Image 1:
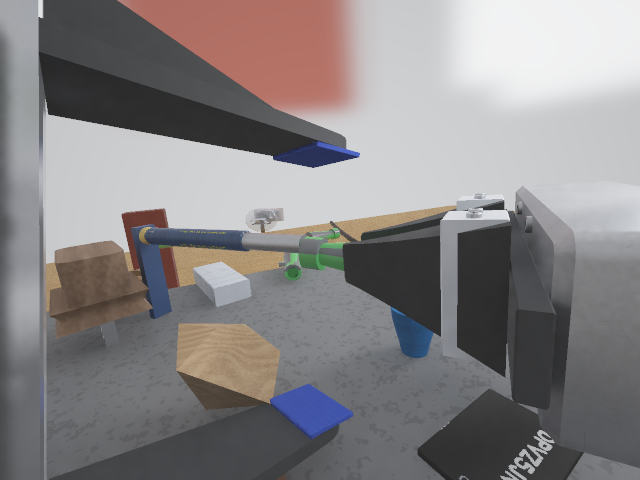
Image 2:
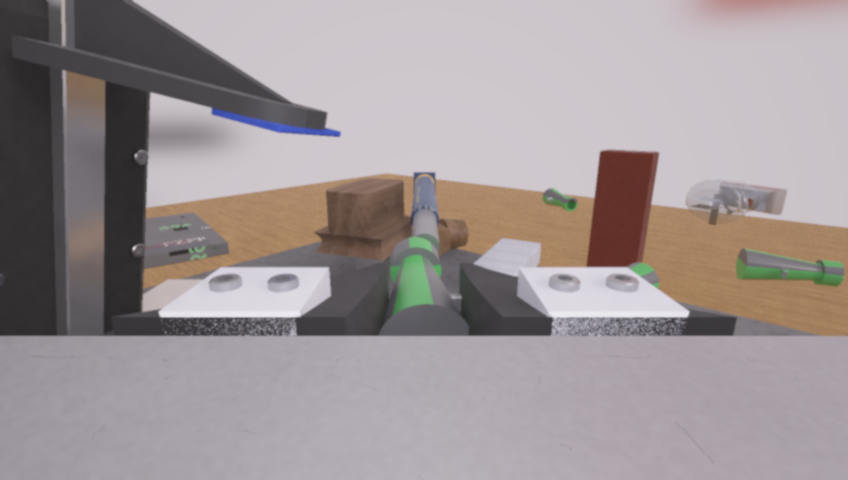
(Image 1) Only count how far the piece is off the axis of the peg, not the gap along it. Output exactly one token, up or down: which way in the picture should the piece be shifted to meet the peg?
up
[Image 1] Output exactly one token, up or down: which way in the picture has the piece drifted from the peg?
down
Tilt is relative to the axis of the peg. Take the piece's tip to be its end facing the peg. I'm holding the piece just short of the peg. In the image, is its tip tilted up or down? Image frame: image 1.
Up
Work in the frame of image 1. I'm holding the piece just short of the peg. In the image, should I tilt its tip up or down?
Down
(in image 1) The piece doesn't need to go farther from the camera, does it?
Yes, it does.
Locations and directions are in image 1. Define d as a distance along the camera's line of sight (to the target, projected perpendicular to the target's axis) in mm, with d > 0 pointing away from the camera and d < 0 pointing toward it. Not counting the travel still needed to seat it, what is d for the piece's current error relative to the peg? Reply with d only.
-2.4
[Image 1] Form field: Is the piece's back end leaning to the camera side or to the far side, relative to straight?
The back end leans 5° to the far side.
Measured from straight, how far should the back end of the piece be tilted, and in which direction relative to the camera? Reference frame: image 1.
5°, toward the camera
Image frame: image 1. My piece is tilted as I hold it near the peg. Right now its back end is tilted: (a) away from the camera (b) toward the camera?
a
